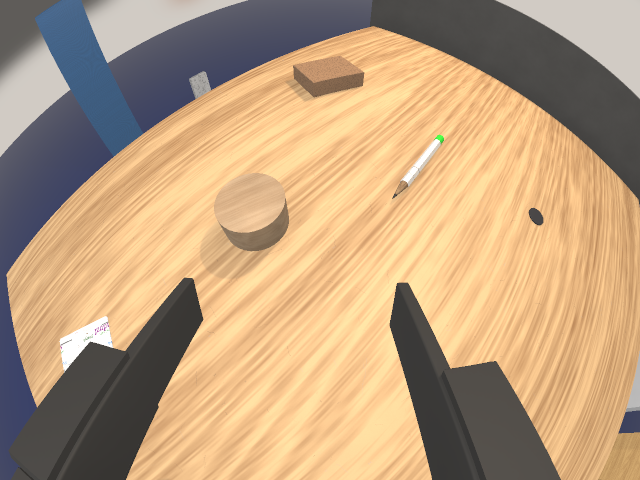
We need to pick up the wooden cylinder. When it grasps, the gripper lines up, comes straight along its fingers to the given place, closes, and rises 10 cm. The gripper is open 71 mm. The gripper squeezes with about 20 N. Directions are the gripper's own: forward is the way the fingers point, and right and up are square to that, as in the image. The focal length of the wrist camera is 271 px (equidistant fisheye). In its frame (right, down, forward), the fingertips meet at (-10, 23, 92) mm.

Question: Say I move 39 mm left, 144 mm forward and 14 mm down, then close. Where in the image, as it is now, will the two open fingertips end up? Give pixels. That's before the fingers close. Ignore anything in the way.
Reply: (226, 218) and (306, 219)

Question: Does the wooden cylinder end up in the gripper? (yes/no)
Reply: no

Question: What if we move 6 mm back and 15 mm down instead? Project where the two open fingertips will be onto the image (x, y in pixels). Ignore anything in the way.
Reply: (201, 340) and (390, 347)

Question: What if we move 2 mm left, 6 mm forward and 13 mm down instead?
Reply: (207, 316) and (380, 322)

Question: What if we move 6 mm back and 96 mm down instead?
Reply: (239, 438) and (364, 443)

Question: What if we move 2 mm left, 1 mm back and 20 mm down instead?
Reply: (204, 340) and (380, 347)
